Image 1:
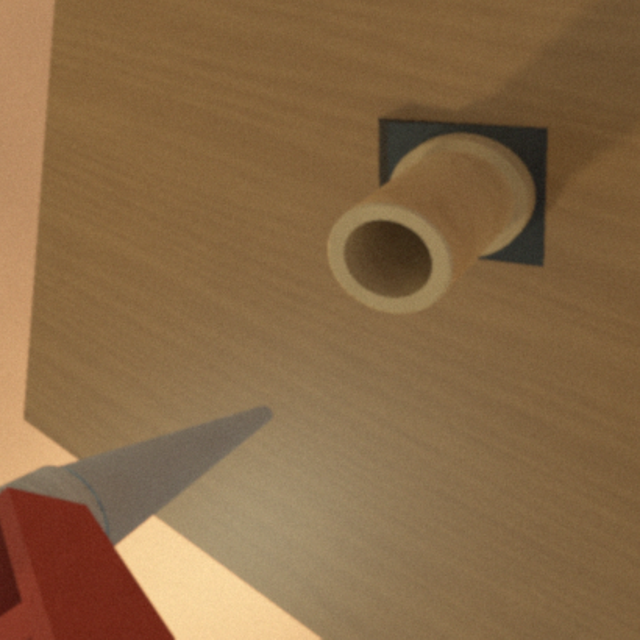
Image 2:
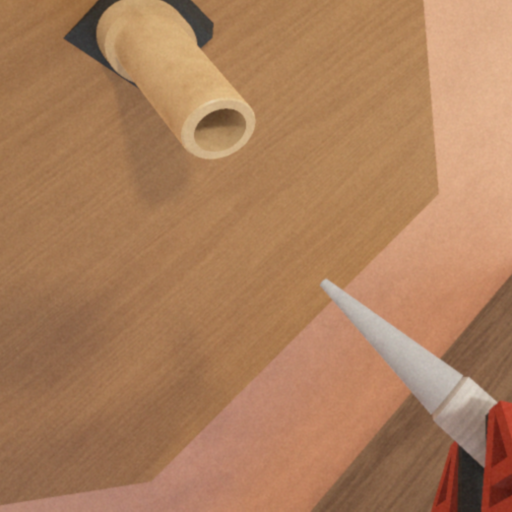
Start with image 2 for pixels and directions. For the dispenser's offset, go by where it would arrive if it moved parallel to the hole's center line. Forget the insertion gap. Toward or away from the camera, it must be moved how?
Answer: Away from the camera
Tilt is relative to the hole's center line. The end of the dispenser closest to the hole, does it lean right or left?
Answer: It leans left.
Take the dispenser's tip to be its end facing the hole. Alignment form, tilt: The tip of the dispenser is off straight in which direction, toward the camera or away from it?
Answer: The tip is off straight by 3.7° toward the camera.
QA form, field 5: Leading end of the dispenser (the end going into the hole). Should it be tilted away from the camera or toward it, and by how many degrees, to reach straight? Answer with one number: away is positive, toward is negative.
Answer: 3.7°
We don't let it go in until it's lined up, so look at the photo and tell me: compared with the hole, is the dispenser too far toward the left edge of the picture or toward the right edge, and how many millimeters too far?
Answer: Toward the left edge, 3.3 mm
